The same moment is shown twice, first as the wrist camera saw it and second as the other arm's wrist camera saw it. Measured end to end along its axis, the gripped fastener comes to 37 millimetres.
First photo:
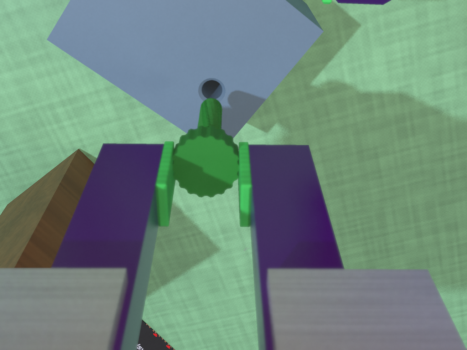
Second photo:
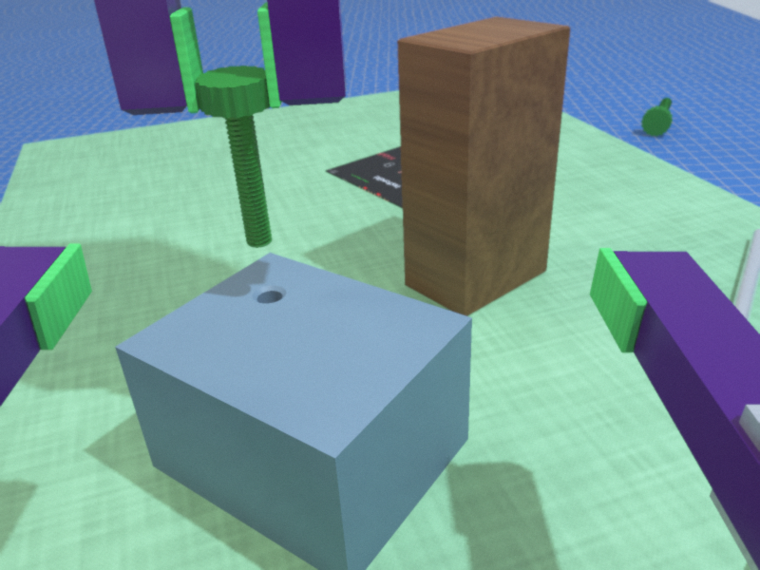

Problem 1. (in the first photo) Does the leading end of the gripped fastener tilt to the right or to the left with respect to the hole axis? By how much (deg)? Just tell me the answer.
right, 0.6°

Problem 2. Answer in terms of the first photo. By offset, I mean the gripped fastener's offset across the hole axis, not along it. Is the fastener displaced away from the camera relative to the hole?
No

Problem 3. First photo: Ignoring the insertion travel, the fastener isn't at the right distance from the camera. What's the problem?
It's too close to the camera.

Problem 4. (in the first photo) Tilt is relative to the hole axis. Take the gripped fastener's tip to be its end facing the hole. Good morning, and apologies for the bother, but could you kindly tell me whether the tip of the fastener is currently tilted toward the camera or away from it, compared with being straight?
Away
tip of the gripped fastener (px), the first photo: [211, 107]
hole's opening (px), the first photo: [211, 91]
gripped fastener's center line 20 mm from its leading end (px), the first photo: [208, 136]
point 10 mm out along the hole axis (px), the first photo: [211, 103]
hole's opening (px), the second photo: [269, 294]
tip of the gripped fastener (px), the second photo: [259, 241]
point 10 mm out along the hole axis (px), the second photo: [263, 257]
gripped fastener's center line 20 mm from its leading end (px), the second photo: [246, 159]
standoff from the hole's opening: 14.5 mm
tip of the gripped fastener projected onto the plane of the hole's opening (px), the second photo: [268, 295]
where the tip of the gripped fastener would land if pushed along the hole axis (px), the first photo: [212, 89]
